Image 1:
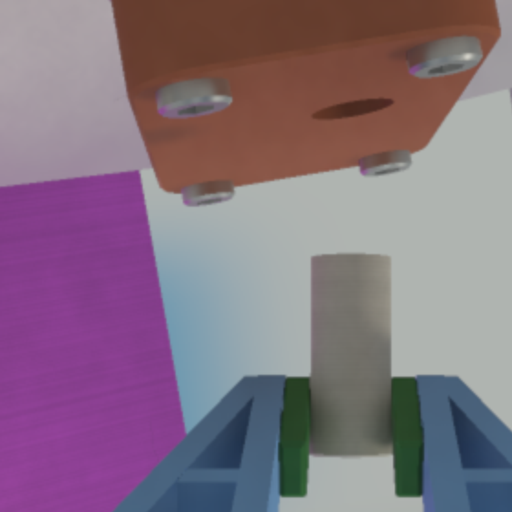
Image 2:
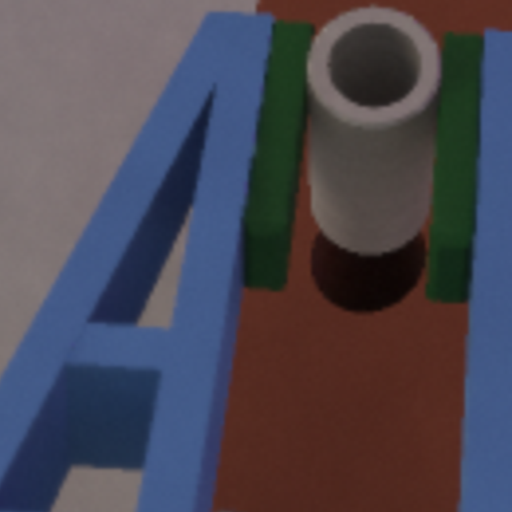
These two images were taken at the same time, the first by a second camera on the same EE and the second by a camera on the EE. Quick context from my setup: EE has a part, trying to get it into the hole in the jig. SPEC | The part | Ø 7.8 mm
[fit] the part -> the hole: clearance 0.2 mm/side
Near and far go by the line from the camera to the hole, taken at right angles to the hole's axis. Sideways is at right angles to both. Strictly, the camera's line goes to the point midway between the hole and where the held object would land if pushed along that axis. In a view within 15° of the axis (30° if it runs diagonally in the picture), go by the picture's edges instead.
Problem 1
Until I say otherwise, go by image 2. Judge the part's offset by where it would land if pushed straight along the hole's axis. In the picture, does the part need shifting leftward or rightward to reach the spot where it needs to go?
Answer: It needs shifting leftward.

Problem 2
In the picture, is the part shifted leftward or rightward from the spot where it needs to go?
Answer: It's shifted rightward.

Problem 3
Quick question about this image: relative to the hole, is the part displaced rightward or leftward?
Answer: It's displaced rightward.

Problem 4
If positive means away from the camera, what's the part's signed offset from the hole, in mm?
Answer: -3 mm

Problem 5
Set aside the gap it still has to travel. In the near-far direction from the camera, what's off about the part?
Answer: It's too near the camera.

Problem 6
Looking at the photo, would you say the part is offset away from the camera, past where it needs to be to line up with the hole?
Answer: No

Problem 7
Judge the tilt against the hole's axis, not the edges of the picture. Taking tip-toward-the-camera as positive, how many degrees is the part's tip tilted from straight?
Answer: -4.6 degrees

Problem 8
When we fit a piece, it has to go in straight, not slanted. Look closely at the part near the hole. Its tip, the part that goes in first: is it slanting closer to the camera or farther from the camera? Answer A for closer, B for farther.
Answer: B

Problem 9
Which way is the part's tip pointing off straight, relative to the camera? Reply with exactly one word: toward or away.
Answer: away

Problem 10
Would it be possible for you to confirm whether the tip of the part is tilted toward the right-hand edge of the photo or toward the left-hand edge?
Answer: It is tilted toward the left-hand edge.

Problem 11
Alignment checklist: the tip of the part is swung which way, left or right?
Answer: left
